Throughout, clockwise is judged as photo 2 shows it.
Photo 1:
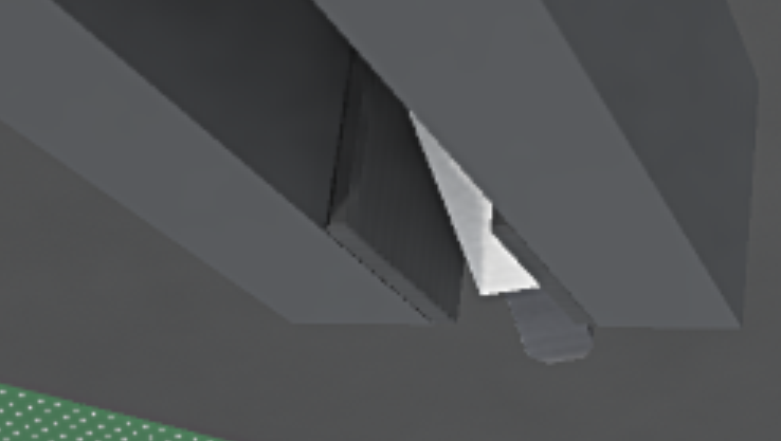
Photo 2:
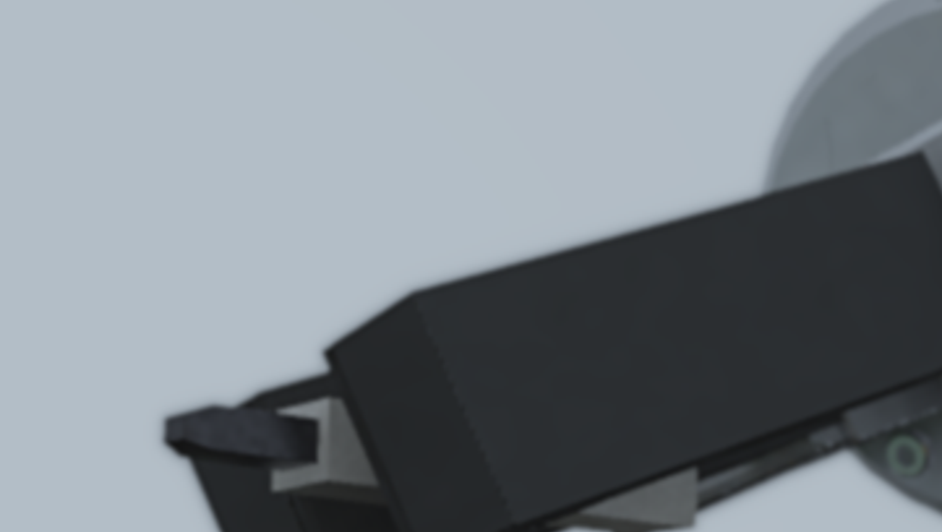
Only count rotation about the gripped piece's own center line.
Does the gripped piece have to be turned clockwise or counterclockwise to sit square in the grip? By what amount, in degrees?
counterclockwise, 12 degrees
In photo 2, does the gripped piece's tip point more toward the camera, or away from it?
toward
